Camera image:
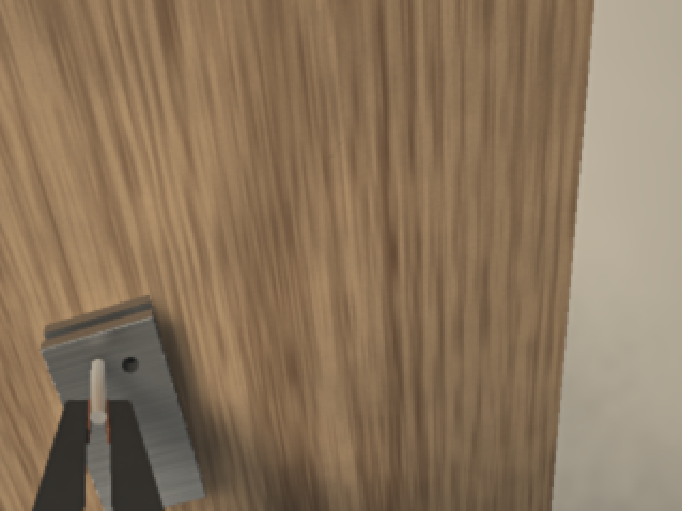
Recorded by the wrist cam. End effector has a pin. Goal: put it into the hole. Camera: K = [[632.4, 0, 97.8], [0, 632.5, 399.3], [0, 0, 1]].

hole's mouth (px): (130, 365)
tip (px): (98, 365)
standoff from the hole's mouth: 3.6 mm
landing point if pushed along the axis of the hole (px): (98, 361)

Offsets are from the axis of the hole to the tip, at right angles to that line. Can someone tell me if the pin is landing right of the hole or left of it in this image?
It's landing left of it.

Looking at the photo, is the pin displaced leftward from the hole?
Yes

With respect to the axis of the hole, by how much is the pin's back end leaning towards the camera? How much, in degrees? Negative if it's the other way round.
+3
